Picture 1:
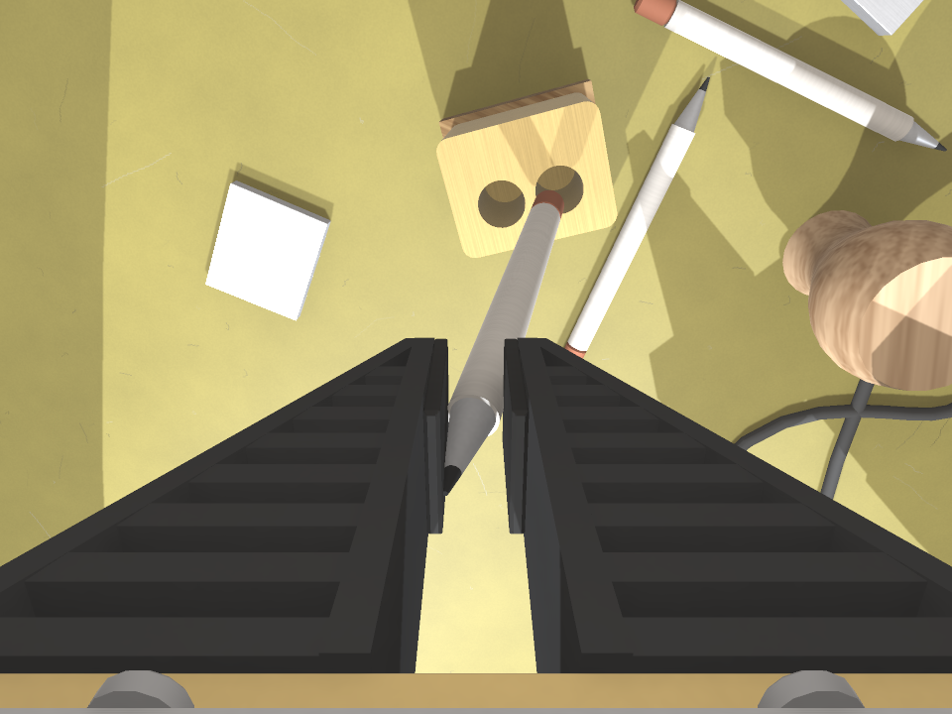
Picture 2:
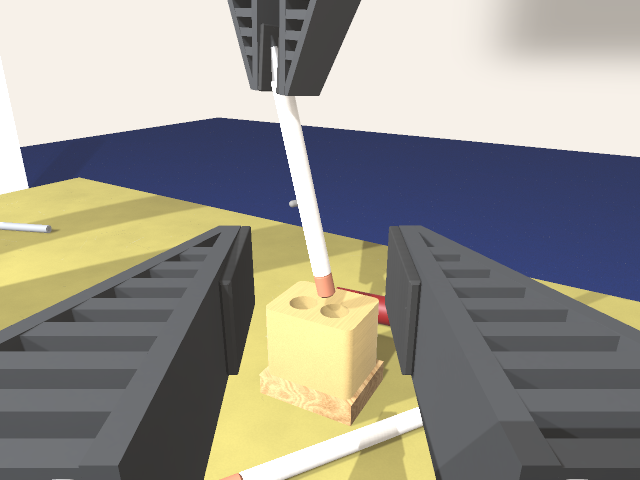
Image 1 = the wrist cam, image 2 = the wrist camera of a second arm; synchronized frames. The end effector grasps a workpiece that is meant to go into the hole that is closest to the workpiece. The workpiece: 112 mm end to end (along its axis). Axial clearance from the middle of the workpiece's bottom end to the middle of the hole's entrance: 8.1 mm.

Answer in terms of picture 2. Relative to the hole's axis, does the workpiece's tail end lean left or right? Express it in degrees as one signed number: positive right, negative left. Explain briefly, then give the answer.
Leading end at [327, 294]
50 mm back along its center line: [304, 190]
If it were straight, that would be at [327, 189]
The difference has a component of 22.8 px left
At about 2.35 px/mm, that's 22.8 / 2.35 = 9.7 mm
Its tail end leans asin(9.7 / 50) = 11° that way, so its leading end points right
Answer: -11
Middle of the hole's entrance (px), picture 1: [559, 190]
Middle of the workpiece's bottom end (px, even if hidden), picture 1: [549, 203]
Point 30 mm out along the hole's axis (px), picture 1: [565, 215]
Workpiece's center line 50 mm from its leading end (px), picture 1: [520, 284]
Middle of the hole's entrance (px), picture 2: [334, 310]
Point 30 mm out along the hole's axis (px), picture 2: [335, 250]
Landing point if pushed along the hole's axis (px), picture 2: [326, 310]
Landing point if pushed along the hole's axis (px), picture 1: [548, 197]
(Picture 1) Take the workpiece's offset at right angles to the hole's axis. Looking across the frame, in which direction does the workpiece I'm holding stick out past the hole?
To the left.
